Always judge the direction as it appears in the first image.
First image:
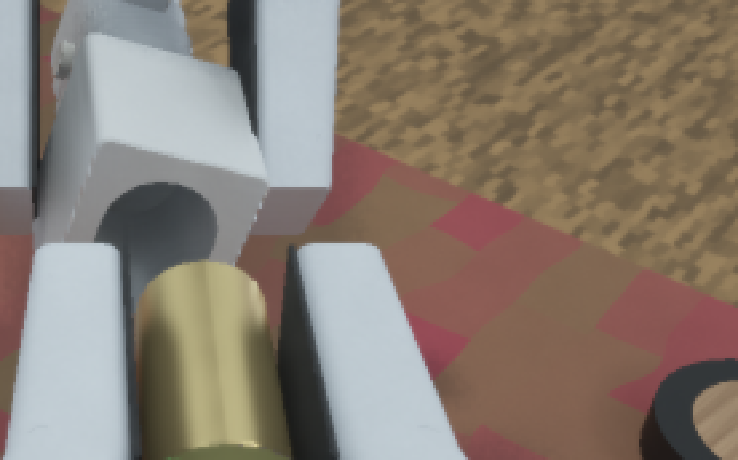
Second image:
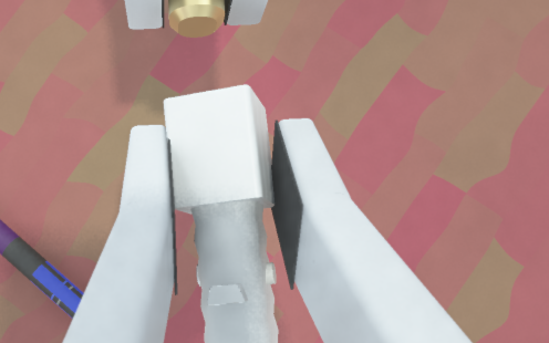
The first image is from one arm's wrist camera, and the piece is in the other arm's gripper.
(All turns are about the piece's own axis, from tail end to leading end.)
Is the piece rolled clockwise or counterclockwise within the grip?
clockwise
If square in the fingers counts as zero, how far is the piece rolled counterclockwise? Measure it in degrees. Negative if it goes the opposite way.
-17
